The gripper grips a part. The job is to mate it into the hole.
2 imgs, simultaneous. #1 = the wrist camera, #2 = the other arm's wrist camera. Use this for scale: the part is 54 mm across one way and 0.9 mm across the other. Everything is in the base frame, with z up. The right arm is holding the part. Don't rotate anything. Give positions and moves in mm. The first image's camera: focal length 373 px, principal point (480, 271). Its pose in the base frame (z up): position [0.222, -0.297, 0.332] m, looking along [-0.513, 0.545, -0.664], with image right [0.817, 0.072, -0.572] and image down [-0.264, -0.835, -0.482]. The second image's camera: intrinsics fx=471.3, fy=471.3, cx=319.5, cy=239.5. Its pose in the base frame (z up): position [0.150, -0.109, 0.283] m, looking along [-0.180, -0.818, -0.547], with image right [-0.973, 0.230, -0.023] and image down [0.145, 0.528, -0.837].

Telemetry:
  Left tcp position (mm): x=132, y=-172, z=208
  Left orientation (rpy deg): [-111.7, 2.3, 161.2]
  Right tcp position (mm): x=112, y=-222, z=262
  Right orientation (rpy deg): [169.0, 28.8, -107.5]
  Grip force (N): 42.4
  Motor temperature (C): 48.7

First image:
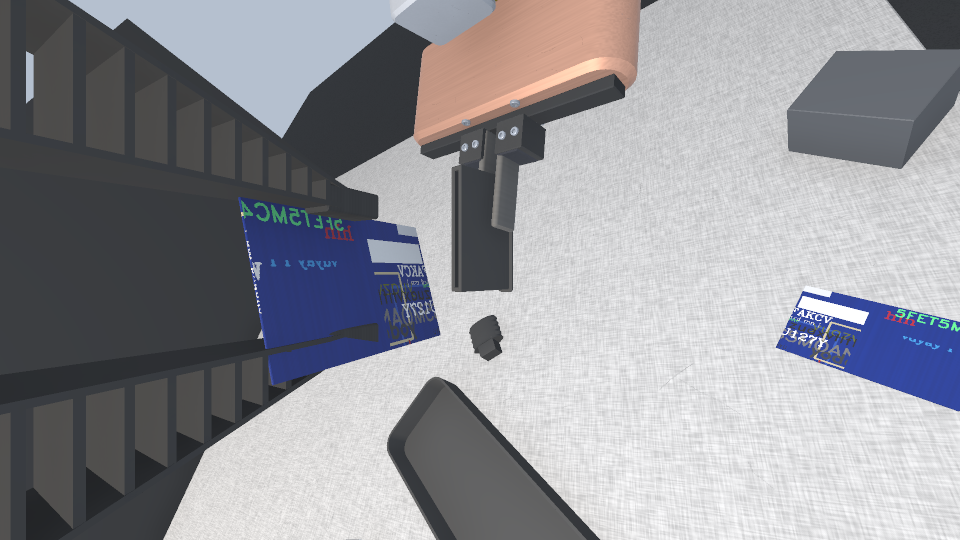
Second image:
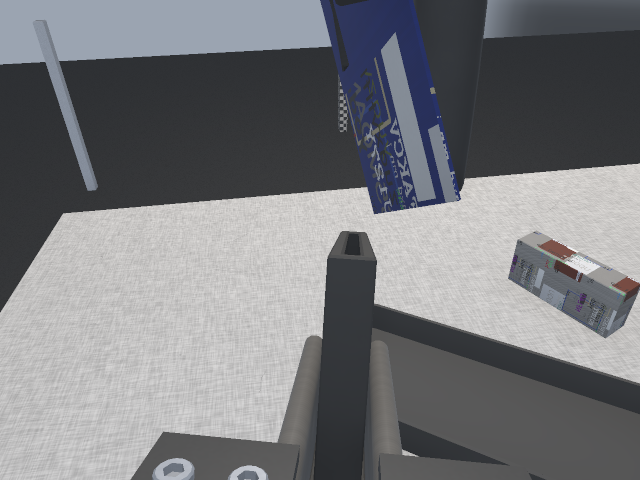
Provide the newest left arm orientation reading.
[-111.7, 2.3, 161.2]
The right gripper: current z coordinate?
262 mm
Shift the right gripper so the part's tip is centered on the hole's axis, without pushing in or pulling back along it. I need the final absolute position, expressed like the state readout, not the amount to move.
x=131, y=-205, z=274
